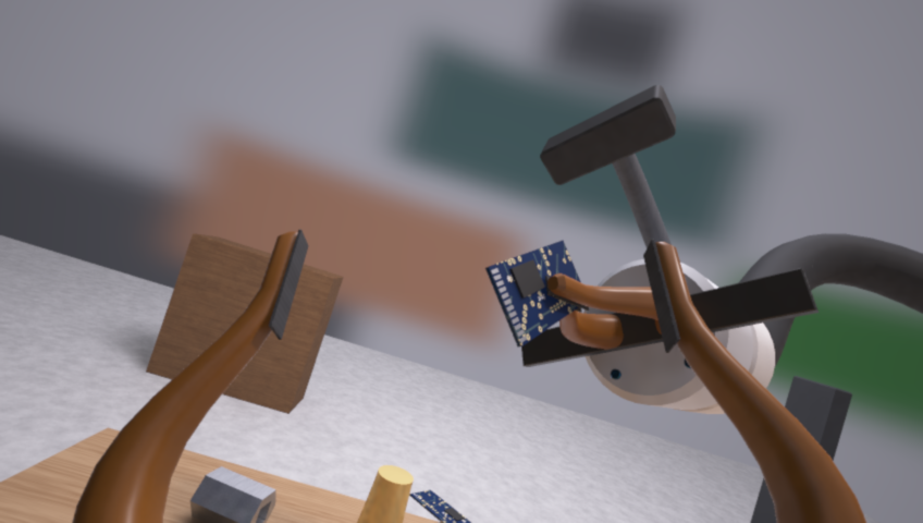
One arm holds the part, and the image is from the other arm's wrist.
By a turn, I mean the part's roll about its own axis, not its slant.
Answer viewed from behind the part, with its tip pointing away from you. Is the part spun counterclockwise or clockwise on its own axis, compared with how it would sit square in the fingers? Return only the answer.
clockwise
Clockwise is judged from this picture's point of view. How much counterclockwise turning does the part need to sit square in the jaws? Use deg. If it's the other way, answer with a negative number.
-3
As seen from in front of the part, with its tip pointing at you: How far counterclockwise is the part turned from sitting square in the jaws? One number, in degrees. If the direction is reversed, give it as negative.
3
